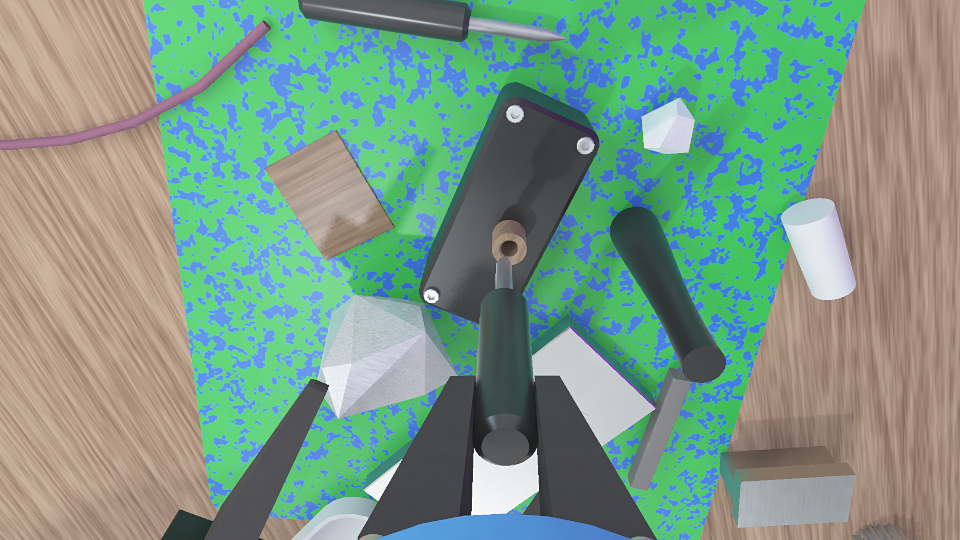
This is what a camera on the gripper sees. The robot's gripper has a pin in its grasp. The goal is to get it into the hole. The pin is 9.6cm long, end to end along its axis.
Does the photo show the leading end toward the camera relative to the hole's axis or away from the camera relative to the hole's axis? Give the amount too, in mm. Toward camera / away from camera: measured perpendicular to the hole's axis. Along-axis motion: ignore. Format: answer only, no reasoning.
0.3 mm toward
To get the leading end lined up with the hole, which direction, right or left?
Right
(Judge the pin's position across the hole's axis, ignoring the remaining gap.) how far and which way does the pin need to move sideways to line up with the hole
2.0 mm right
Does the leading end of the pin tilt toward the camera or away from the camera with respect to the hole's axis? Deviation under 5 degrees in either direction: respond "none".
none
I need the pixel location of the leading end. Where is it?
[503, 256]
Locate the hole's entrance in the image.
[509, 249]
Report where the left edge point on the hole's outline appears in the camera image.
[500, 249]
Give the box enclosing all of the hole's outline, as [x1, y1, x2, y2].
[500, 241, 518, 257]
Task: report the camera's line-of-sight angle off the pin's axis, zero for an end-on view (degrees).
24
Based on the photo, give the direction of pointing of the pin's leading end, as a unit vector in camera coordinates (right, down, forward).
[0.03, -0.42, 0.91]
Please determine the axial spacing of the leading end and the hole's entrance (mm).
6.4
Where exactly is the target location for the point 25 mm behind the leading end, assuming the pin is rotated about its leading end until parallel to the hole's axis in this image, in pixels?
[504, 289]
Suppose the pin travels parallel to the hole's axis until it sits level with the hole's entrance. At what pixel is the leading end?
[503, 248]
